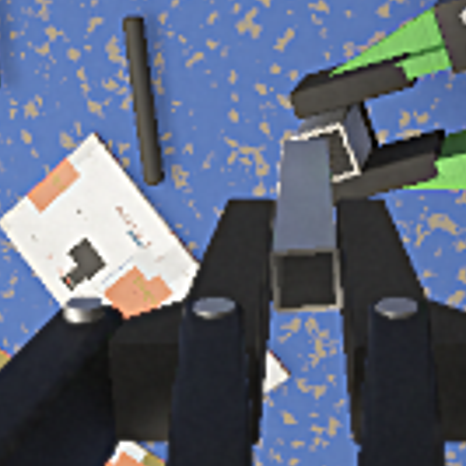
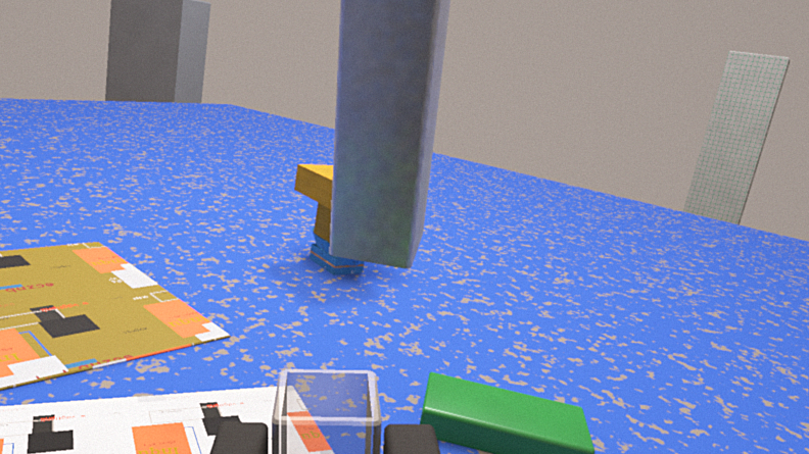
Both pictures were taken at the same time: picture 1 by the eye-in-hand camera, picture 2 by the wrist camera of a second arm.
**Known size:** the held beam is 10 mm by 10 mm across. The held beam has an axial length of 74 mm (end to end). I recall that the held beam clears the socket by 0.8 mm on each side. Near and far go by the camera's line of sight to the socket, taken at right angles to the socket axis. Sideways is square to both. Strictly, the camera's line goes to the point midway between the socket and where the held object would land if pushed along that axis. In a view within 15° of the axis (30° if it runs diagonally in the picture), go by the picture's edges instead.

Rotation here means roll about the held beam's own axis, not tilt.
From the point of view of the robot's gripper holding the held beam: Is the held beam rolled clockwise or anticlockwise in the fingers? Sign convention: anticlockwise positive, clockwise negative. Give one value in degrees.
4
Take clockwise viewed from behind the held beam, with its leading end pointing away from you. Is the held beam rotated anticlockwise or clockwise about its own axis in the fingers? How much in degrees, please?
4 deg anticlockwise
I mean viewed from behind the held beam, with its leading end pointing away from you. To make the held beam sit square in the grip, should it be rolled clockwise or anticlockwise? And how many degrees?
4 deg clockwise
